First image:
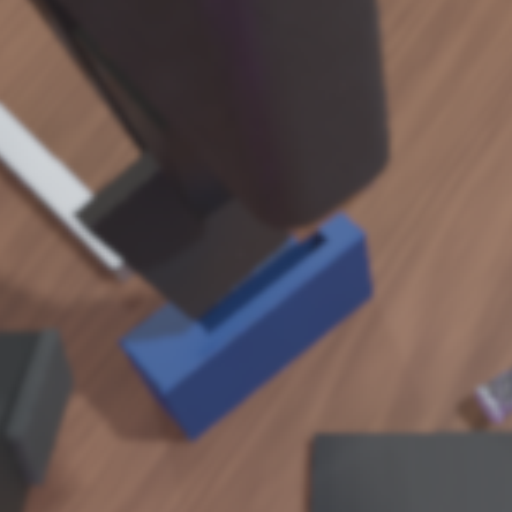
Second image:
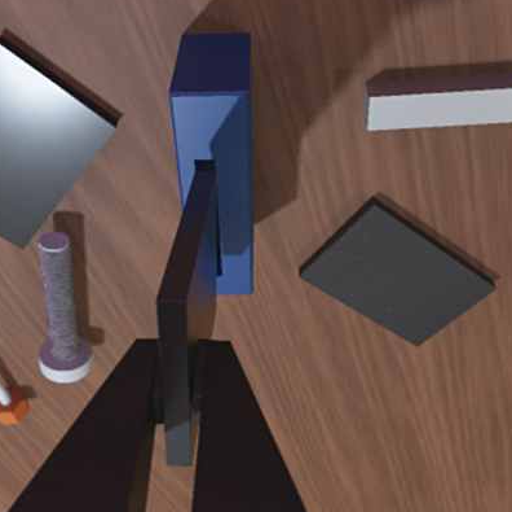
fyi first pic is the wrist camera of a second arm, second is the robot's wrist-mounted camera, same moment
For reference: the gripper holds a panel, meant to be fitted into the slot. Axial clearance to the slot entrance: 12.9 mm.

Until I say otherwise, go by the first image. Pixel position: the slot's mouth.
[263, 279]
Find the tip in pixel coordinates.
[249, 262]
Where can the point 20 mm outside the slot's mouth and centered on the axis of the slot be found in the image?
[252, 244]
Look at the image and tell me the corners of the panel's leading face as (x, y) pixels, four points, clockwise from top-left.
[181, 307], [303, 203], [316, 217], [194, 322]
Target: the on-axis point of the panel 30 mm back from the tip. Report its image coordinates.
[212, 221]
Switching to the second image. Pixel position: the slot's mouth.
[209, 222]
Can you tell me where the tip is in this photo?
[206, 242]
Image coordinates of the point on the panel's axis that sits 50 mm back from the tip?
[186, 341]
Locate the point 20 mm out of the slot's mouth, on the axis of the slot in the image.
[205, 264]
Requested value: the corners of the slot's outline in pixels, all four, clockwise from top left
[193, 159], [215, 159], [222, 276], [204, 276]
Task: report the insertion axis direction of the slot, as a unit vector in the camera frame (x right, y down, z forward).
[0.02, -0.71, 0.70]
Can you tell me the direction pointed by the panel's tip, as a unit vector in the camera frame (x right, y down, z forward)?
[0.05, -0.56, 0.83]
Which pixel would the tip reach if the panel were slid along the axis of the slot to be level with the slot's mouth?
[209, 216]
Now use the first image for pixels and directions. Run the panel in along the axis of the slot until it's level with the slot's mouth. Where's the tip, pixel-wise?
[256, 284]
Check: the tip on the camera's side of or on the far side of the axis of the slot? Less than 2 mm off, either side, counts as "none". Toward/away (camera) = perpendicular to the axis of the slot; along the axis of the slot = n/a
none
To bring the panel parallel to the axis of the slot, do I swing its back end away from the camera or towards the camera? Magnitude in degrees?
Away, 6 degrees
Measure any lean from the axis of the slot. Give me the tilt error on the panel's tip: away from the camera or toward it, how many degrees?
Away from the camera, 6°
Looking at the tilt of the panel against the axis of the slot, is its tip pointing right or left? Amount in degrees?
Right, 10 degrees
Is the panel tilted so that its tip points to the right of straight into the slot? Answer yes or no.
yes
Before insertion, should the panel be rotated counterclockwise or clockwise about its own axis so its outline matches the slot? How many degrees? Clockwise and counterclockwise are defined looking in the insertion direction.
Counterclockwise, 2 degrees
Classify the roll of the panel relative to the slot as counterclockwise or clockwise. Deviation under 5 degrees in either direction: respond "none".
none
